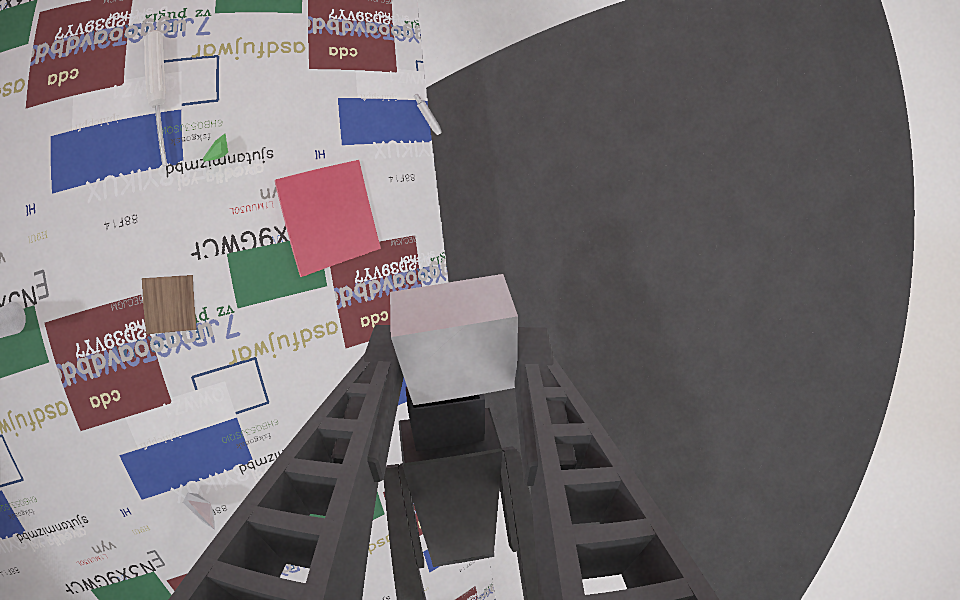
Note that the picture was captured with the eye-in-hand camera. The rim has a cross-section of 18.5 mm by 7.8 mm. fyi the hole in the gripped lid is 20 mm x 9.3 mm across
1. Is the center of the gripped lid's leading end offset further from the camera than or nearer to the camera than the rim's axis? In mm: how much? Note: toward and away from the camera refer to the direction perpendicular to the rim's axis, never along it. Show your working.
Leading end at [461, 375], rim at [444, 393]
Gap along the axis ≈ 6.3 mm
Pushed straight on, it lands at [462, 393]
Its miss has a component of 1.6 px nearer to the camera
Scale that way ≈ 3.05 px/mm
Offset = 1.6 / 3.05 = 0.5 mm
So: 0.5 mm nearer
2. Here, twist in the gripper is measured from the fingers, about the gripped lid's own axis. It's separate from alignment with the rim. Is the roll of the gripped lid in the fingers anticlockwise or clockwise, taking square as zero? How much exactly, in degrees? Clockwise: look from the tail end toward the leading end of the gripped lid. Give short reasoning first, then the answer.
Across its leading end, its midline runs from [411, 383] to [510, 366]
Square in the fingers, that would run from [412, 376] to [511, 373]
So it's rolled about 10° anticlockwise
So: 10 degrees anticlockwise
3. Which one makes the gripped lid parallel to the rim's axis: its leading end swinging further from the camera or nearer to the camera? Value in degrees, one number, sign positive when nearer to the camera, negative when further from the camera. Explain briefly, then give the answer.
Leading end at [461, 375]
20 mm back along its center line: [451, 313]
If it were straight, that would be at [458, 304]
The difference has a component of 8.1 px nearer to the camera
At about 2.98 px/mm, that's 8.1 / 2.98 = 2.7 mm
Its tail end leans asin(2.7 / 20) = 8° that way, so its leading end points further from the camera
So: 8
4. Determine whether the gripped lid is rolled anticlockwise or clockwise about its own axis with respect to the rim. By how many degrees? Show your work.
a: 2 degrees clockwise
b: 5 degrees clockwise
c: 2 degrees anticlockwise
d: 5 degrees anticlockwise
Across its leading end, its midline runs from [411, 383] to [510, 366]
Matched to the rim, that would run from [411, 384] to [510, 365]
So it's rolled about 2° clockwise
So: a
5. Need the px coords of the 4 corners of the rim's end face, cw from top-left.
[405, 386], [478, 376], [485, 399], [407, 410]
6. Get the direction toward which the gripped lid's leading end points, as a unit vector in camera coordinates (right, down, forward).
[0.06, 0.73, 0.68]
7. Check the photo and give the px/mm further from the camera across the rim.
3.0
